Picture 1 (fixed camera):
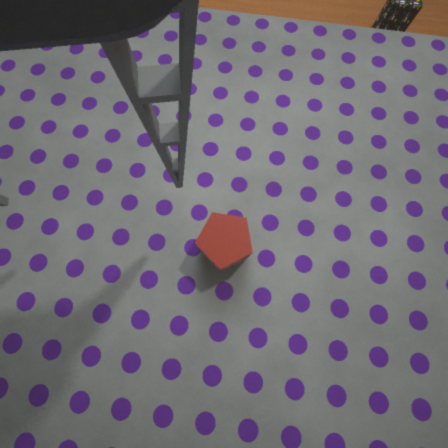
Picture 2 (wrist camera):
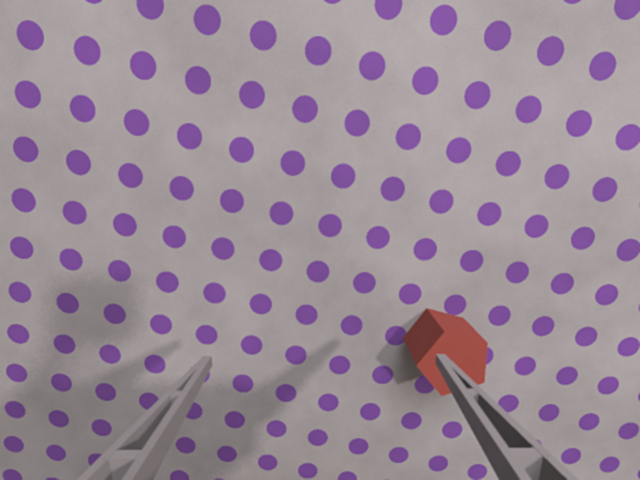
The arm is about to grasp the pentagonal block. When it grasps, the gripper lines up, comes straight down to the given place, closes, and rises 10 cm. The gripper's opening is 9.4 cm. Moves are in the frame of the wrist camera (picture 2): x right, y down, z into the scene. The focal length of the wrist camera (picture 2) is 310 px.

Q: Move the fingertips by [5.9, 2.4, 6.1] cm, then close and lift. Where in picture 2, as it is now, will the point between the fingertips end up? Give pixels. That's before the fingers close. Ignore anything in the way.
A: [418, 360]

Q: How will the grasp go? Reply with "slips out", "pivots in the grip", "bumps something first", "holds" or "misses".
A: holds

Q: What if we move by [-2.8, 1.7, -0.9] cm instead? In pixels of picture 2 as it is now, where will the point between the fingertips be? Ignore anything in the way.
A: [253, 410]

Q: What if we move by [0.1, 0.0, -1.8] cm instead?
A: [327, 378]
